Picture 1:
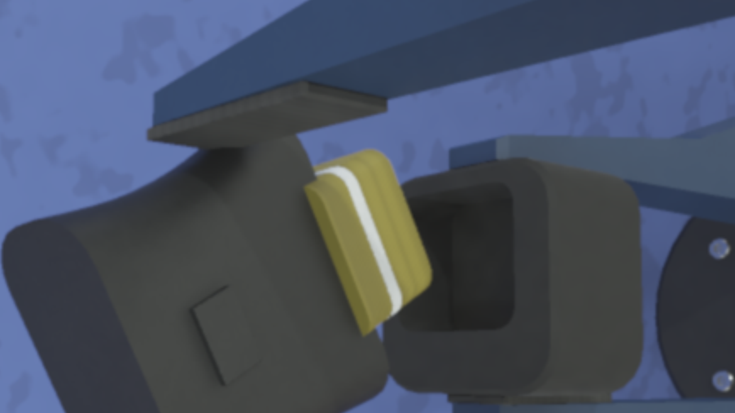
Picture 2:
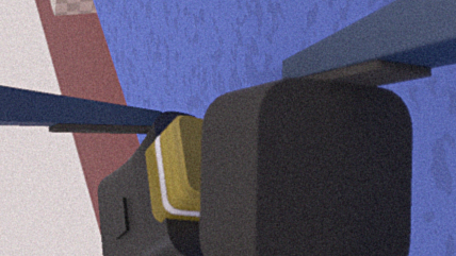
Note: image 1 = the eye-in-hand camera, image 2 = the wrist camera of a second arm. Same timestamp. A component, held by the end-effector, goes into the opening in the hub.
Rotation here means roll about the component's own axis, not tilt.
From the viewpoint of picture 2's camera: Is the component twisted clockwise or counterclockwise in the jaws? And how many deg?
Clockwise, 8°
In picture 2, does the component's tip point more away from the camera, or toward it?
Toward
